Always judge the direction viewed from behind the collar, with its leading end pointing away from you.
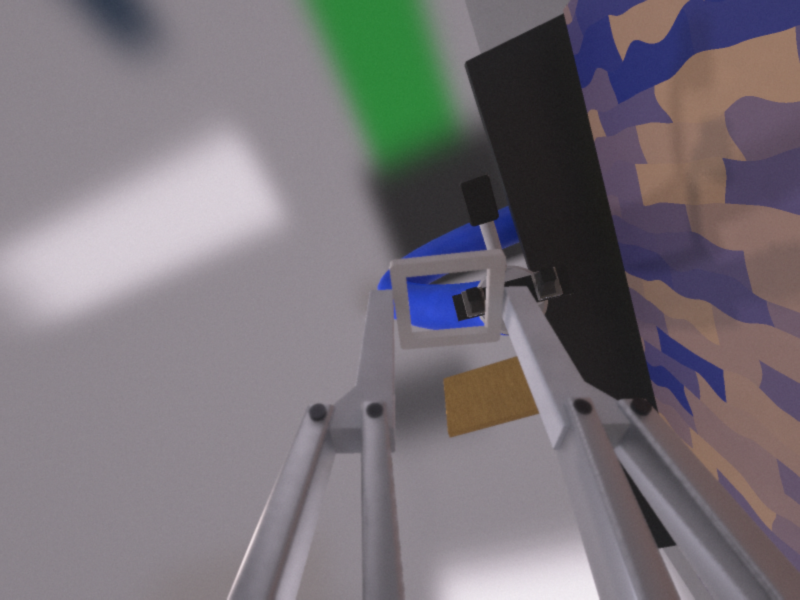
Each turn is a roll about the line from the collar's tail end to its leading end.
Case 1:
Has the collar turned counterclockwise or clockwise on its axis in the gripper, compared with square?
Counterclockwise
